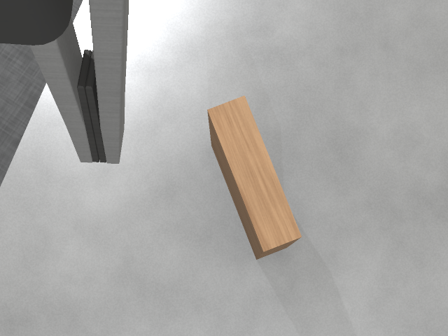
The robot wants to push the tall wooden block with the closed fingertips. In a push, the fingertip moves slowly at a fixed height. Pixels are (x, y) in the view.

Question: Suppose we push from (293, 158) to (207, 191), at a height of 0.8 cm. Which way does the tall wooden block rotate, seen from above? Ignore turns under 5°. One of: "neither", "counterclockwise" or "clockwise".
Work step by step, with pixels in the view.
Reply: In the view, it goes mostly left.
The center of mass is at (251, 185). Projected to the push's height, it's at (249, 194).
The push's line passes above the center of mass.
Pushing left, above the center of mass, turns it counterclockwise.
Answer: counterclockwise
